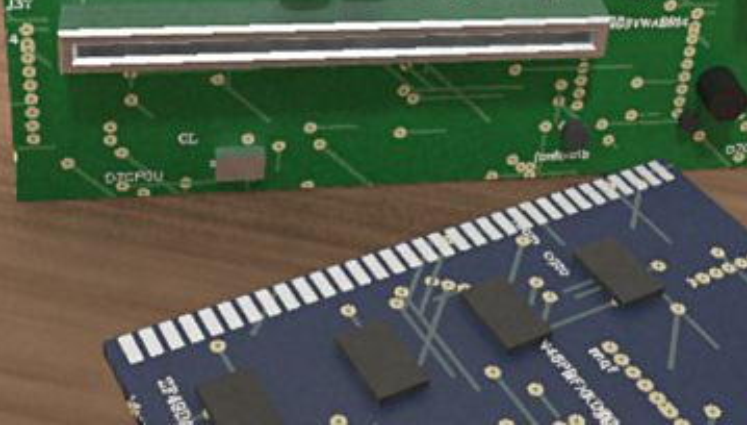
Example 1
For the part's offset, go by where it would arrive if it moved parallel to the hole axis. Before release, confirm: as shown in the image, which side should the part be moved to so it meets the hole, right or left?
Left
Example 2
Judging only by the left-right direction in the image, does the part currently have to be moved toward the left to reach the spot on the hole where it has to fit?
Yes
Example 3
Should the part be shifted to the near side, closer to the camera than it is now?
Yes
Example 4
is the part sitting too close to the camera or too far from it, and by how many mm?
too far from the camera, 0.8 mm
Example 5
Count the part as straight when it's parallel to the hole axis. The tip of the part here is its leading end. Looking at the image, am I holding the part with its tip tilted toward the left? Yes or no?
Yes
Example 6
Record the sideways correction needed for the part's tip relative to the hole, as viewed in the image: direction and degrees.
Right, 20°
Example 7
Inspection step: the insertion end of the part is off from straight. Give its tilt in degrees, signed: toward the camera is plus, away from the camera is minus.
5°
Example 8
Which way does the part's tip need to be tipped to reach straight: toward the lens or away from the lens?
Away from the lens, by 5°.
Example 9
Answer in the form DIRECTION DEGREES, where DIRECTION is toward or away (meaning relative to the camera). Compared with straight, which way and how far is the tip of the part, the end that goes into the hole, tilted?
toward 5
